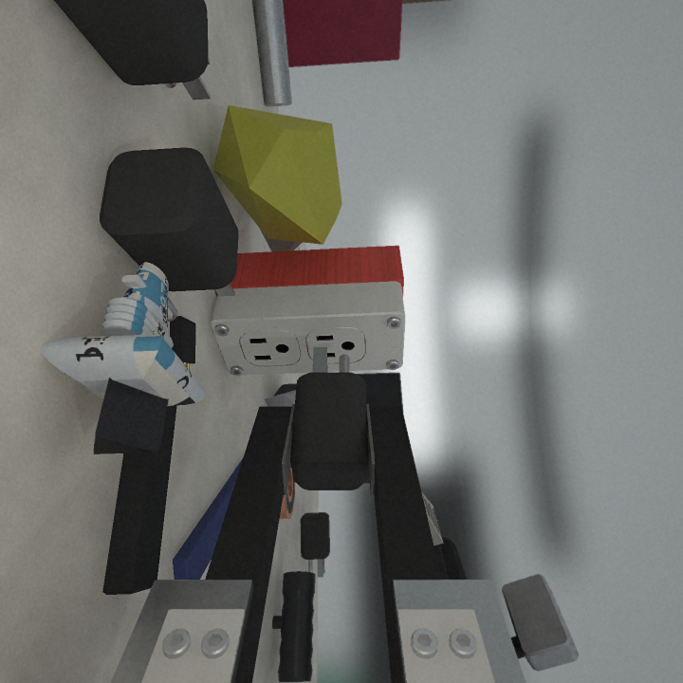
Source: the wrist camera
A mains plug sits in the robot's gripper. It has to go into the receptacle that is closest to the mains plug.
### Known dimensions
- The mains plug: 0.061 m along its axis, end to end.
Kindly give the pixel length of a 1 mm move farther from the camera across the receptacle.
1.3

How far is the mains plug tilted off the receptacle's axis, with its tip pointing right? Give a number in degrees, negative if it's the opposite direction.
0

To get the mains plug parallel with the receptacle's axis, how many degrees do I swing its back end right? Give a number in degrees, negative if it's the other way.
0

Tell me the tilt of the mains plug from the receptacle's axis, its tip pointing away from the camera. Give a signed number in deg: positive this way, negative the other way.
0

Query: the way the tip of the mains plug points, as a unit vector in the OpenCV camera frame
[0.00, -0.74, 0.68]

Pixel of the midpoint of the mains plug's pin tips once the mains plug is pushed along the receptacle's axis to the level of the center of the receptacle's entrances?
x=332, y=339

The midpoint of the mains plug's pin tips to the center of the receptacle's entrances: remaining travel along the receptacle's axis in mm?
11.2 mm

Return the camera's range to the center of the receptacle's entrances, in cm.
22.9 cm

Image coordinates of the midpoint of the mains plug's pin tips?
x=331, y=356

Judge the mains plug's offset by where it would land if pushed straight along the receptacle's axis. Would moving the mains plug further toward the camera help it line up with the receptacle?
No

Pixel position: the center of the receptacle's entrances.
x=336, y=346

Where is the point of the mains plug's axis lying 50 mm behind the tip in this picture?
x=330, y=451

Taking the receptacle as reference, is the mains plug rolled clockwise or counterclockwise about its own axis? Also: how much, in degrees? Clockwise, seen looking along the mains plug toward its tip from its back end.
clockwise, 3°
